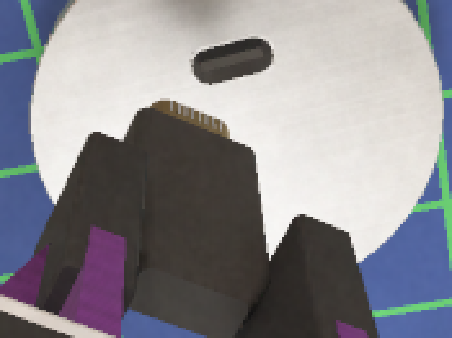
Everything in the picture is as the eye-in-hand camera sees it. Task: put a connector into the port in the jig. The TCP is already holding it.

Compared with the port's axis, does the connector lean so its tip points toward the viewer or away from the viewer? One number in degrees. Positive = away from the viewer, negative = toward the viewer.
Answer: -3
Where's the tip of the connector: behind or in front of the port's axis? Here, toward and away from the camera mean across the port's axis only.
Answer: Behind
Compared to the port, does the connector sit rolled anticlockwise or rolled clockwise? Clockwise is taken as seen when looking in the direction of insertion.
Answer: Clockwise
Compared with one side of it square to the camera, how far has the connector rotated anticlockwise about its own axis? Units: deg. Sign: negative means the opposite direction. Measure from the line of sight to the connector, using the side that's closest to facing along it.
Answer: -24
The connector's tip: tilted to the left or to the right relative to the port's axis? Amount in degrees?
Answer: 0°
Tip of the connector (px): (188, 124)
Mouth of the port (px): (232, 61)
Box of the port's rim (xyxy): [191, 37, 273, 84]
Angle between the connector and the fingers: 3°
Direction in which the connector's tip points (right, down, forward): [0.00, -0.36, 0.93]
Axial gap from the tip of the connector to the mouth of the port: 1.81 cm
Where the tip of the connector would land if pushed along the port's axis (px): (188, 81)
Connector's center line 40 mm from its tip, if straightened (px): (186, 263)
